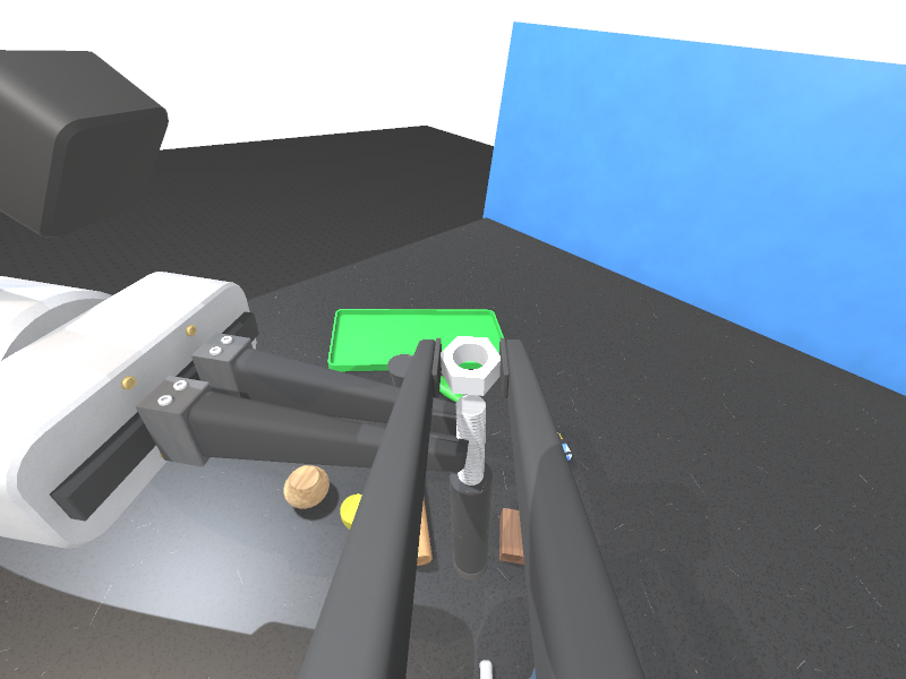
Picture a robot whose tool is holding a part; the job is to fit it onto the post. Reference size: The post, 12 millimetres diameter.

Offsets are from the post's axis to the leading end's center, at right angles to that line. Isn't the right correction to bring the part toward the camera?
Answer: Yes
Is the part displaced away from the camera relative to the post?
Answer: Yes
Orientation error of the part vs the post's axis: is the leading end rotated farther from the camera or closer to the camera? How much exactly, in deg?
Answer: Farther, 10.4 degrees
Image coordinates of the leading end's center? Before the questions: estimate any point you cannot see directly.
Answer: (470, 374)
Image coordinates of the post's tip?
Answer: (470, 404)
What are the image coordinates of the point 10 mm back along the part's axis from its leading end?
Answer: (470, 356)
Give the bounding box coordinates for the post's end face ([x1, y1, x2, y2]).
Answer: [456, 393, 485, 415]
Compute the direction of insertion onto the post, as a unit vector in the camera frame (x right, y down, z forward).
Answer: [0.03, 0.81, 0.58]
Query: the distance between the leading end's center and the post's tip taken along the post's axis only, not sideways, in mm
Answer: 12.6 mm
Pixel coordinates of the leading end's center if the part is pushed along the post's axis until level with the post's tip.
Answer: (470, 398)
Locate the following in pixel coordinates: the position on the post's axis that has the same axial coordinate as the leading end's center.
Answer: (470, 379)
